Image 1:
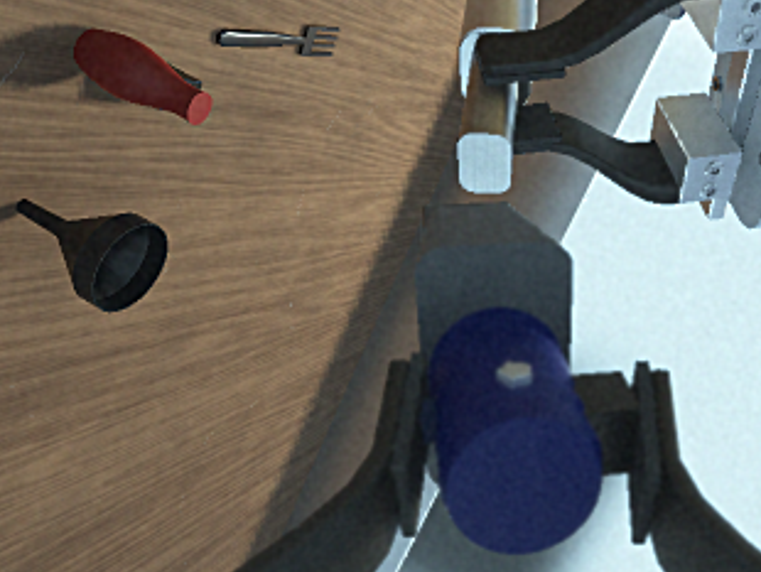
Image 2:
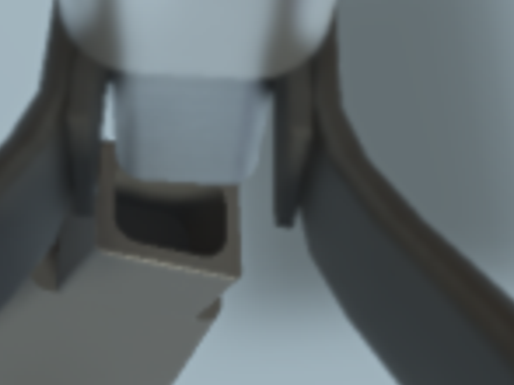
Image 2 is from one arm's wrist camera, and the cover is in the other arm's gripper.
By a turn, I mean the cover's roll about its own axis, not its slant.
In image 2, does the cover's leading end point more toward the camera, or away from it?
toward
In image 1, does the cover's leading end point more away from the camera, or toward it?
away
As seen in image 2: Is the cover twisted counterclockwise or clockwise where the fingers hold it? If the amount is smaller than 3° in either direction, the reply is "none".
none
